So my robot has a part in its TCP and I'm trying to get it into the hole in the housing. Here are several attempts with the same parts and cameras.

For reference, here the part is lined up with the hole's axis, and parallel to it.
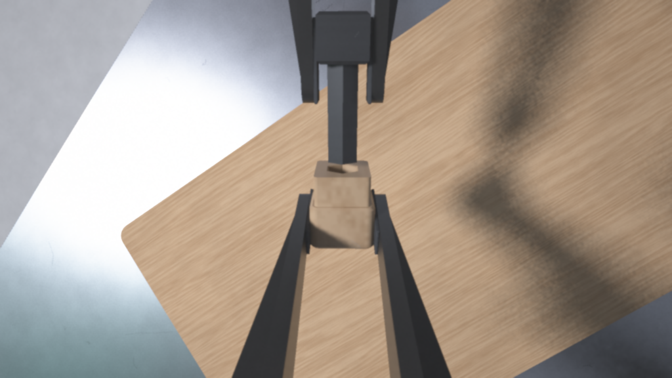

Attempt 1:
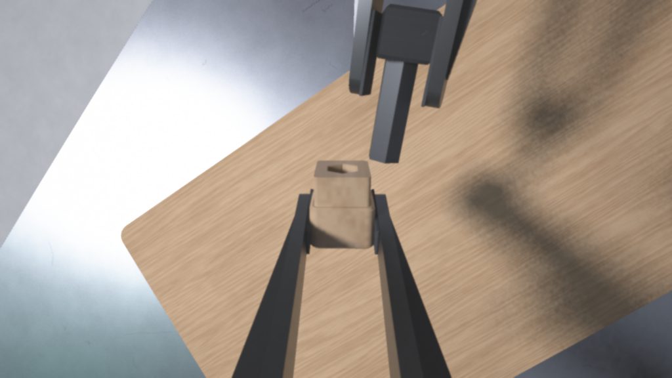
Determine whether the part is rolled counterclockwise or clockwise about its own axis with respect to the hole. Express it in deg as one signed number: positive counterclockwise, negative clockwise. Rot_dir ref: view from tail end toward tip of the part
-1
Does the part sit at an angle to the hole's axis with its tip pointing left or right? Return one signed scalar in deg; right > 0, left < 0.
-8
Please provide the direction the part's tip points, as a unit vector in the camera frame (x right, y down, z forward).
[-0.13, 0.93, 0.34]

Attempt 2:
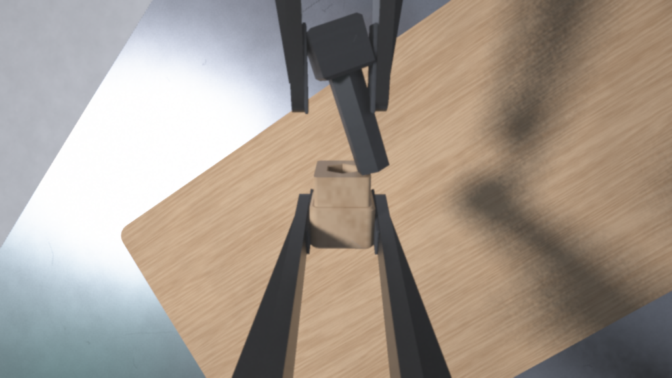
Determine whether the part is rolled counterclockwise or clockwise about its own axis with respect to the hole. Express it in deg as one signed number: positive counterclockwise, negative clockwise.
13
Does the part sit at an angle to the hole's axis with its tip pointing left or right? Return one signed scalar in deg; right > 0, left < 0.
18
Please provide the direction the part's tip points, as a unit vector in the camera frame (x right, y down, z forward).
[0.31, 0.90, 0.32]

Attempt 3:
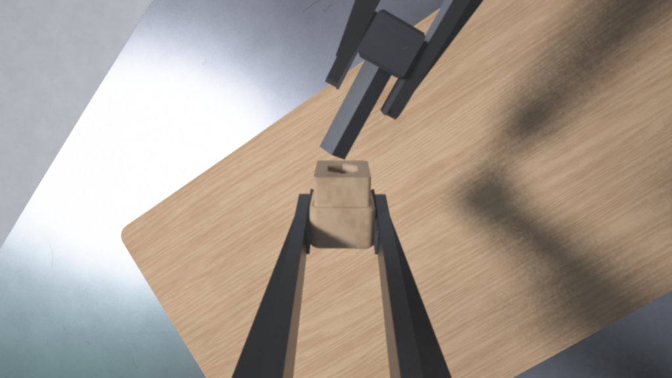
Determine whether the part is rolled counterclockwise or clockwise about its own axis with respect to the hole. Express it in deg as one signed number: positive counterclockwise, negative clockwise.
-3
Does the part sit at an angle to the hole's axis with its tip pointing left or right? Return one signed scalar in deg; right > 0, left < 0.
-28
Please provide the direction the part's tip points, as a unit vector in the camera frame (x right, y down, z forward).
[-0.47, 0.83, 0.31]

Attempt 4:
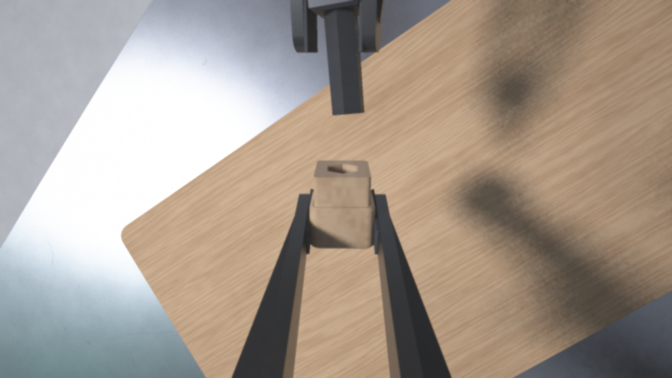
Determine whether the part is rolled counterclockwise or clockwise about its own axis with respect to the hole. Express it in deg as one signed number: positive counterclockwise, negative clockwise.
-15
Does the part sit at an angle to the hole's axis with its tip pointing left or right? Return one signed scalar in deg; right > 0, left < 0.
5
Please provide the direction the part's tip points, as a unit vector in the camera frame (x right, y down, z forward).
[0.09, 0.98, 0.20]
